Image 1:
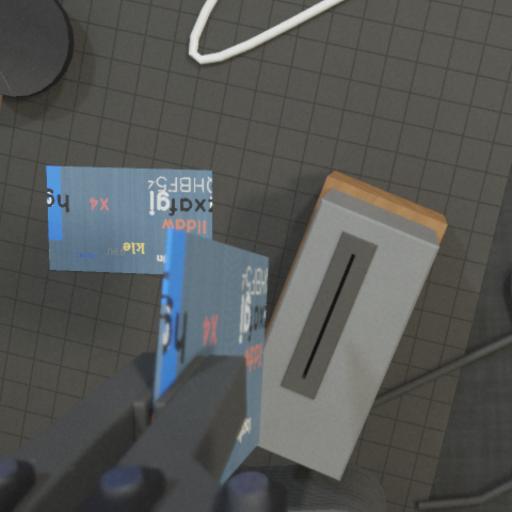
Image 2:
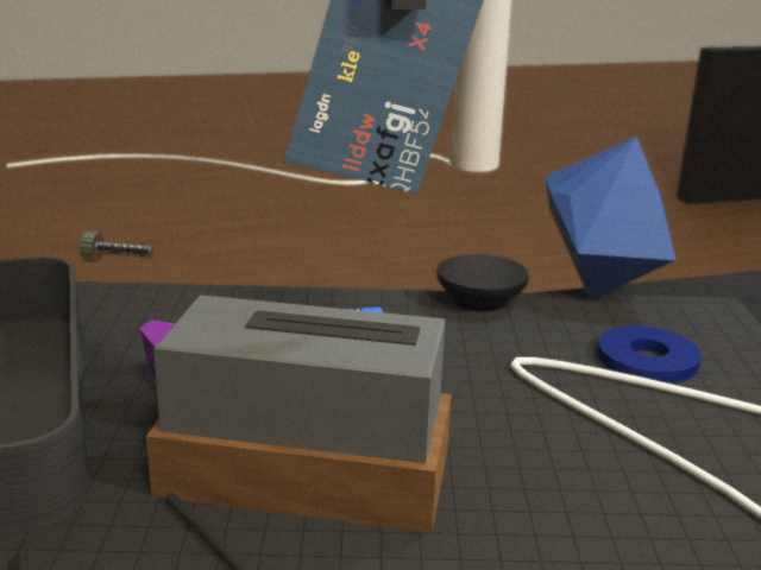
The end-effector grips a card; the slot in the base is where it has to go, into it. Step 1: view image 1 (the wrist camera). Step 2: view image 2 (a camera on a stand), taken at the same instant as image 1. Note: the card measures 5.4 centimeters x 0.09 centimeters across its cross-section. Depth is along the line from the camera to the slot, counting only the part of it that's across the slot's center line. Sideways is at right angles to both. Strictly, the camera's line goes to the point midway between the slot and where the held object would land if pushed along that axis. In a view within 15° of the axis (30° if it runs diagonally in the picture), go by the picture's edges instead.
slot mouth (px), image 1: x=328, y=317
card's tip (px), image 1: x=262, y=347
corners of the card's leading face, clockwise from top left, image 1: x=265, y=262, x=268, y=262, x=259, y=437, x=256, y=437
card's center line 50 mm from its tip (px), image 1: x=216, y=366
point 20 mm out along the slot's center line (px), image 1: x=321, y=335
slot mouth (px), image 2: x=333, y=325
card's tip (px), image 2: x=351, y=177
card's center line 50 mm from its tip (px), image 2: x=391, y=51
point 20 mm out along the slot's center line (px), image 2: x=333, y=279
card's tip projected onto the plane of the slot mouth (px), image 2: x=349, y=310
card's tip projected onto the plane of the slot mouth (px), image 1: x=296, y=294
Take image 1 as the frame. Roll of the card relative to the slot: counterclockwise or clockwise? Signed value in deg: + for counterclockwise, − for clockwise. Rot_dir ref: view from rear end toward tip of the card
21.4
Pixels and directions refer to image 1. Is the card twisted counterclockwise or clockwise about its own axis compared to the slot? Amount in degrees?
counterclockwise, 21.4°
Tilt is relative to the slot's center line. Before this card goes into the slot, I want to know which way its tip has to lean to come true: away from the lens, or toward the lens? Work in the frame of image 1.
Toward the lens
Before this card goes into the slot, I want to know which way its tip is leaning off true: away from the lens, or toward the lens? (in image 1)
Away from the lens
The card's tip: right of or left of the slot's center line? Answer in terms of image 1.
left
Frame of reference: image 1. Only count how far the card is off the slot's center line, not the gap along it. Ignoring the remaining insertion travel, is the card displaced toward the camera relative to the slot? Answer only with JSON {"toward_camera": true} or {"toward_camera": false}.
{"toward_camera": true}
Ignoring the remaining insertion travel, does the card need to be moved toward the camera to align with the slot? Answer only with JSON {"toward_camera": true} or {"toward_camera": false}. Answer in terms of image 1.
{"toward_camera": false}
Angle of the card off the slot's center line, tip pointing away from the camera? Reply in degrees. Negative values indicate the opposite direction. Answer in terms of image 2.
-1.4
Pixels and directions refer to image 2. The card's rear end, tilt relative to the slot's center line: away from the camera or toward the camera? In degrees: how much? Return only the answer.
away, 1.4°
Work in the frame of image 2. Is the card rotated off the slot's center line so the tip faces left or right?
left
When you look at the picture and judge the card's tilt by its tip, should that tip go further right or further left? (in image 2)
The tip should go further right.
